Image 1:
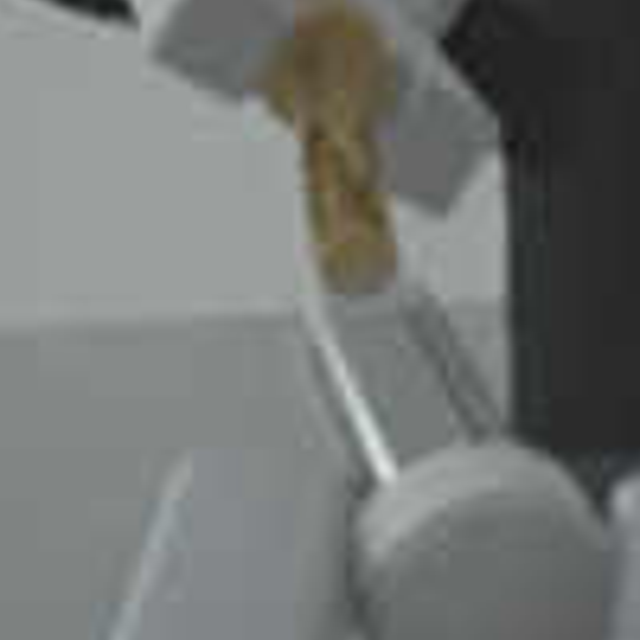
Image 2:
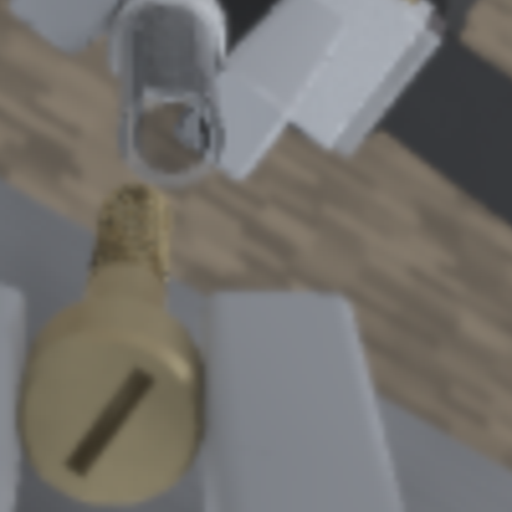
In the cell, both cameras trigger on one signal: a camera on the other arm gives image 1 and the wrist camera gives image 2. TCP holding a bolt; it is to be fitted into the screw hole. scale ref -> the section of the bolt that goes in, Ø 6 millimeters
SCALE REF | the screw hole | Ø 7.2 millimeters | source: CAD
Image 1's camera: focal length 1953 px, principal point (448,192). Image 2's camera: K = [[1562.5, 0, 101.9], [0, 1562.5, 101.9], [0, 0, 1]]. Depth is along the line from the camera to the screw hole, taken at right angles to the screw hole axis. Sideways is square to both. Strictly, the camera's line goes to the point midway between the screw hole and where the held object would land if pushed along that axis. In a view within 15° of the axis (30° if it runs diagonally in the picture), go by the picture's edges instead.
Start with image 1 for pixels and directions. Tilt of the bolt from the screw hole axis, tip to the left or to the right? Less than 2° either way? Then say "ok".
left

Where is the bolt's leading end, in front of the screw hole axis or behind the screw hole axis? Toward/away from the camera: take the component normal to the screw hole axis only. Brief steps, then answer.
Image 1: tip at (358,265), screw hole at (367,343)
Image 2: tip at (135,215), screw hole at (171,138)
Let g be the gap along the axis, d the offset away from image 1's camera, and s the offset to the right in image 1
s ≈ 1.7 mm
In image 1 it looks 5.1 mm out along the axis: 0.47 g - 0.88 d + 0.01 s = 5.1
In image 2 it looks 6.2 mm out along the axis: 0.4 g + 0.43 d - 0.81 s = 6.2
Solving: g = 16.0 mm, d = 2.8 mm
Final answer: behind

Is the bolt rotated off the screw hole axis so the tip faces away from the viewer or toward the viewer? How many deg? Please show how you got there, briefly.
Tip at (358,265)
30 mm back along its center line: (327,92)
If it were straight, that would be at (286,125)
The difference has a component of 13.1 px toward the viewer
At about 11.2 px/mm, that's 13.1 / 11.2 = 1.2 mm
Its tail end leans asin(1.2 / 30) = 2° that way, so its tip points away from the viewer
Final answer: away, 2°

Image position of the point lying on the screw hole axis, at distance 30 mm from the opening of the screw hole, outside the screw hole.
(285,174)

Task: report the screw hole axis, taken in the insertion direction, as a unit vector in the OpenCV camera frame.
[0.24, 0.36, -0.90]

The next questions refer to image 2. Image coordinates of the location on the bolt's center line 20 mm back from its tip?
(124,302)

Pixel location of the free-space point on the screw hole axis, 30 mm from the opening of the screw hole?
(180,297)

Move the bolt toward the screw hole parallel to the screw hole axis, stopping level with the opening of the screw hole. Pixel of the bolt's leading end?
(135,138)

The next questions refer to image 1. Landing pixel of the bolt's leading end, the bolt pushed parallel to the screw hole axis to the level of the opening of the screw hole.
(410,367)

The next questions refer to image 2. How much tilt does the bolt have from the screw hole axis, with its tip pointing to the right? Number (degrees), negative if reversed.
2
